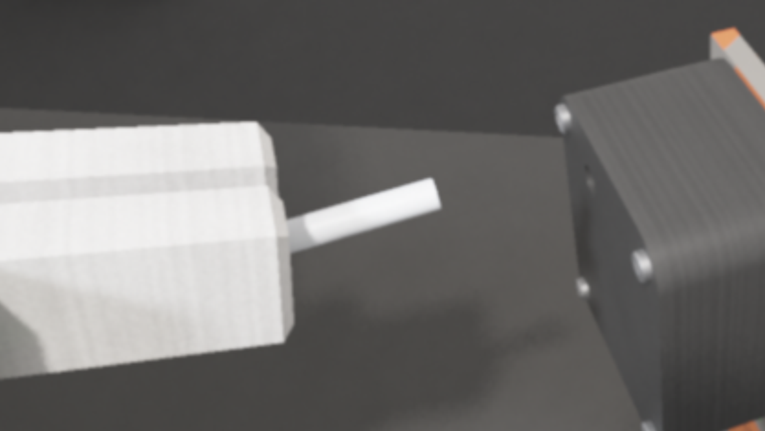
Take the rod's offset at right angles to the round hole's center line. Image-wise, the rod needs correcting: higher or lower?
Lower

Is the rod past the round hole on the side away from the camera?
No
